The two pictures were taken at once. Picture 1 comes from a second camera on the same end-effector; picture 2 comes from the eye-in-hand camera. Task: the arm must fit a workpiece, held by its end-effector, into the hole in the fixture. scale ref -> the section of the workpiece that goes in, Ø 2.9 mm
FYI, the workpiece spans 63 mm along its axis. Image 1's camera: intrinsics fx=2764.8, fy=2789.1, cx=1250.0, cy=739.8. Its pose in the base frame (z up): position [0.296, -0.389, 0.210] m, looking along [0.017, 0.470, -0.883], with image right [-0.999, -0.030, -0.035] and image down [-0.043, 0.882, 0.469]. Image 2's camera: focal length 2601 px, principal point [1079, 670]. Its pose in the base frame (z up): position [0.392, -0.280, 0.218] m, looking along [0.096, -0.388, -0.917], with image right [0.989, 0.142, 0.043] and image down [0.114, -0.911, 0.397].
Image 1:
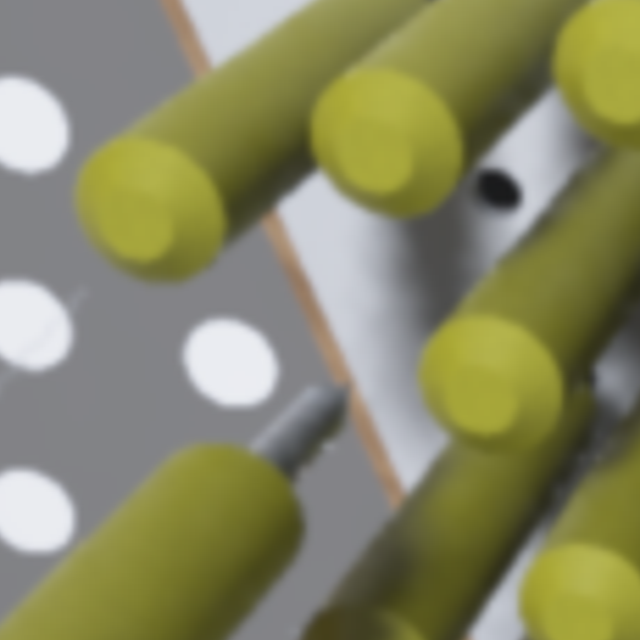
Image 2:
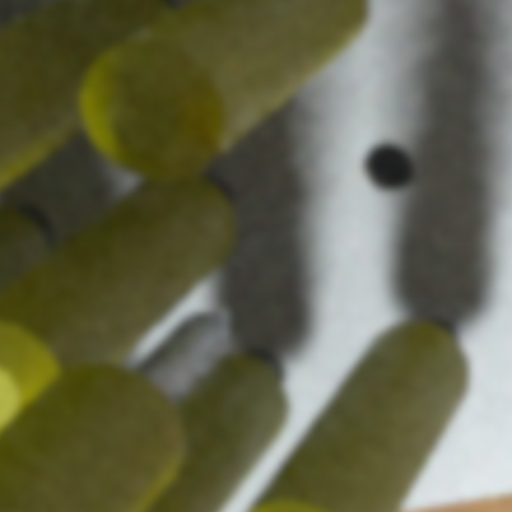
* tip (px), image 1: [345, 386]
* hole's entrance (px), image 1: [496, 193]
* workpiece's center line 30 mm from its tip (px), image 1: [164, 583]
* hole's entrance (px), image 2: [388, 167]
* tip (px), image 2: [223, 313]
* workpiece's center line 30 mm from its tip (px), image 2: [51, 493]
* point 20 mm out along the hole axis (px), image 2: [329, 231]
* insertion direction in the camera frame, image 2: [-0.04, -0.40, 0.92]
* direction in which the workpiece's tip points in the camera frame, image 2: [0.00, -0.43, 0.90]
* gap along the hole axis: 40 mm
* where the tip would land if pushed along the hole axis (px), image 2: [359, 171]
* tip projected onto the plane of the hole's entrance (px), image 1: [526, 186]

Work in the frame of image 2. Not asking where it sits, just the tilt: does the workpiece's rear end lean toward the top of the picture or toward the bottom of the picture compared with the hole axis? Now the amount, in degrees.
down, 2°

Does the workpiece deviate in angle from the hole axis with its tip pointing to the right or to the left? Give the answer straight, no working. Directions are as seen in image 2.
right

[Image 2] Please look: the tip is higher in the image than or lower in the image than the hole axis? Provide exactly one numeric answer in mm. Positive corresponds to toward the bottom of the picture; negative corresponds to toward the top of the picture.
0
